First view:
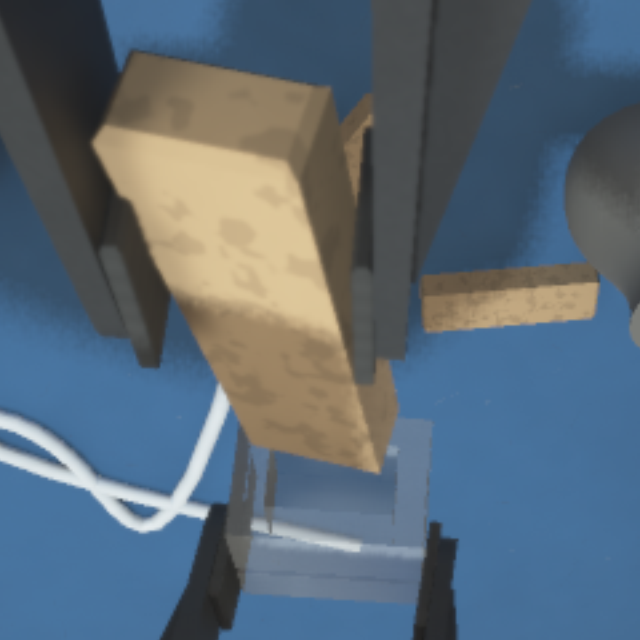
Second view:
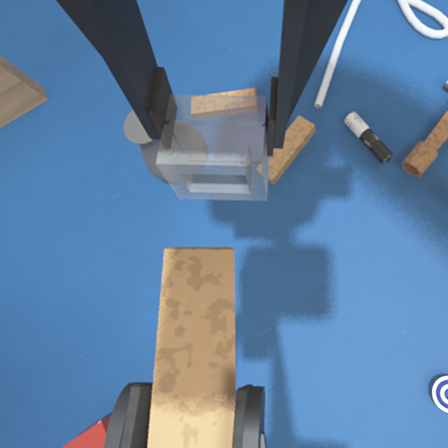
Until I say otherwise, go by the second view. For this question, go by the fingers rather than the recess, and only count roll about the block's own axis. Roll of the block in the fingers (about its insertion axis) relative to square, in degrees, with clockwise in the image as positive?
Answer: 12°
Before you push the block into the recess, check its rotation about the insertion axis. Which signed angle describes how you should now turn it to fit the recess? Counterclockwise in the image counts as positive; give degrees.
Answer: +12°
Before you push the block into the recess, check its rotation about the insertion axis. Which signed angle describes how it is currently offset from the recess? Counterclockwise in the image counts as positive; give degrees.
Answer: -12°
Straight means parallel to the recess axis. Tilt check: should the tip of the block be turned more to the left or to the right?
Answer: right
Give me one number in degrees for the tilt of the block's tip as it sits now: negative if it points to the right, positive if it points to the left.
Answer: +5°
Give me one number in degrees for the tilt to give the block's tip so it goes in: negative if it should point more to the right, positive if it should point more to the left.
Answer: -5°
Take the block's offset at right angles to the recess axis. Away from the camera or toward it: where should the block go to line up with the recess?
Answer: Away from it
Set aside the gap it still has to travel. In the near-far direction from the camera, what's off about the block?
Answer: It's too near the camera.
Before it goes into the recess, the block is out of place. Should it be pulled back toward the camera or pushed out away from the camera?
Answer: Pushed out
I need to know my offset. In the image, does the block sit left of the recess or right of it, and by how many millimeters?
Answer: Left of it, 2 mm
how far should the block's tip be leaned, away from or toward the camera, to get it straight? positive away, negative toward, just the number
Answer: -6°
